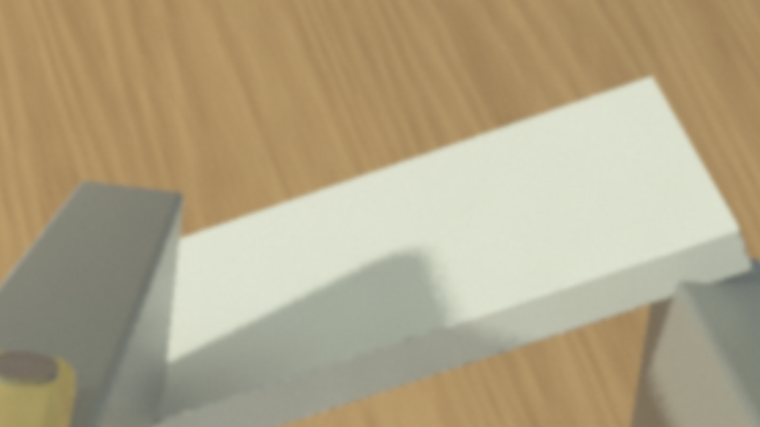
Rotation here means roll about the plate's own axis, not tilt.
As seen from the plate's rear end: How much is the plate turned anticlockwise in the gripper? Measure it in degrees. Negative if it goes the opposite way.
27

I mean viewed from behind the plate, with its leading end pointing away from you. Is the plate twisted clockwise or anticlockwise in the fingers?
anticlockwise

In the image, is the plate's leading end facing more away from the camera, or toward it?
away

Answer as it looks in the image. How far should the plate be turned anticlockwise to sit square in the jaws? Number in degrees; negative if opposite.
-27
